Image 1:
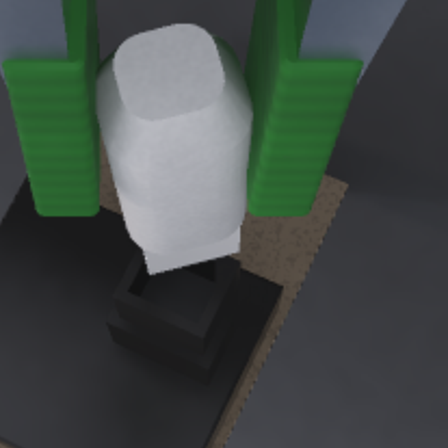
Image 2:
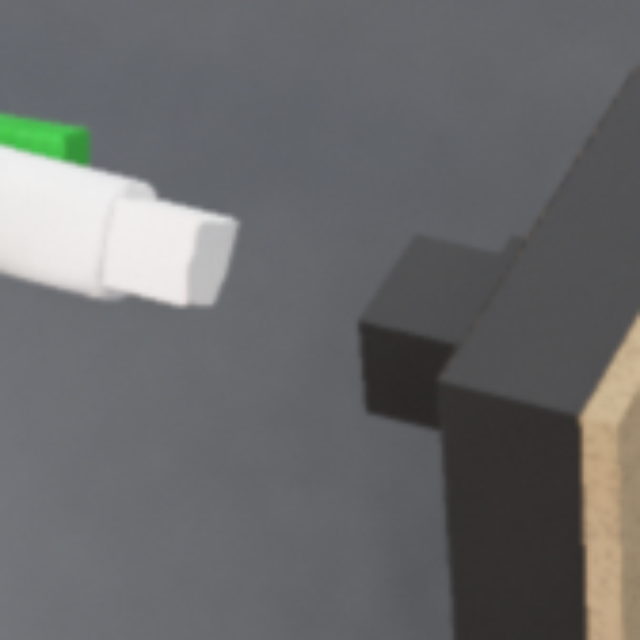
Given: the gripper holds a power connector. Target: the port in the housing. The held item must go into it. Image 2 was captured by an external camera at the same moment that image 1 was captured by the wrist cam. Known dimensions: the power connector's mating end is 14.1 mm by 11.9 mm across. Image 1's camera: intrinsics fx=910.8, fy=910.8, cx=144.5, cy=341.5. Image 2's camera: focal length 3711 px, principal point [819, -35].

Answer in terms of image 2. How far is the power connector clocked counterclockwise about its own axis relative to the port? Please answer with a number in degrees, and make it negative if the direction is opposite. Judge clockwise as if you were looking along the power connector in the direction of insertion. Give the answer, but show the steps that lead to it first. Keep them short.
Across its tip, its midline runs from [198, 305] to [219, 220]
Matched to the port, that would run from [211, 295] to [206, 229]
So it's rolled about 40° counterclockwise
=> 40
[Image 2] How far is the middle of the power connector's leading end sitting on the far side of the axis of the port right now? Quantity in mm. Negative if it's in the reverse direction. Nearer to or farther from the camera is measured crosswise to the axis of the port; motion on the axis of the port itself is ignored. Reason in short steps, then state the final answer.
Image 2: tip at [209, 262], port at [390, 322]
Image 1: tip at [184, 228], port at [176, 279]
Let g be the gap along the axis, d the offset away from image 2's camera, and s the offset downward in image 2
s ≈ -1.9 mm
In image 2 it looks 25.8 mm out along the axis: 0.94 g - 0.34 d = 25.8
In image 1 it looks 2.0 mm across the axis (right is positive): 0.97 d - 0.23 s = 2.0
Solving: g = 28.0 mm, d = 1.6 mm
=> 1.6
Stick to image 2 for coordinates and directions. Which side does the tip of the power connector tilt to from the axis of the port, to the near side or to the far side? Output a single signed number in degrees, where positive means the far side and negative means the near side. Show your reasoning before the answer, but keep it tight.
Tip at [209, 262]
30 mm back along its center line: [11, 212]
If it were straight, that would be at [12, 214]
The difference has a component of 1.6 px to the near side
At about 3.22 px/mm, that's 1.6 / 3.22 = 0.5 mm
Its tail end leans asin(0.5 / 30) = 1° that way, so its tip points to the far side
=> 1
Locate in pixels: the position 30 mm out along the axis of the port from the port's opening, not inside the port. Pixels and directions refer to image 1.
[170, 215]
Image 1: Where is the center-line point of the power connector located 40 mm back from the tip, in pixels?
[171, 99]
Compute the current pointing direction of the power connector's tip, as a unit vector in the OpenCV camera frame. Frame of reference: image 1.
[0.08, 0.24, 0.97]
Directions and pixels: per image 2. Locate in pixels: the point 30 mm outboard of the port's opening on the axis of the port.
[187, 272]
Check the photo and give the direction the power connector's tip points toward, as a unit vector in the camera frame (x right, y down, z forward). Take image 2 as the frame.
[0.95, 0.21, -0.24]
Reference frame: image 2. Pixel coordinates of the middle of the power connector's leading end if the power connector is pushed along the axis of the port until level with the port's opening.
[398, 309]
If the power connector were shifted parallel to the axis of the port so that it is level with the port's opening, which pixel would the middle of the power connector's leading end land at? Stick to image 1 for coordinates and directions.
[188, 285]
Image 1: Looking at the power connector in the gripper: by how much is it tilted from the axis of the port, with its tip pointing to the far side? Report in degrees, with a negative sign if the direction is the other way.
1
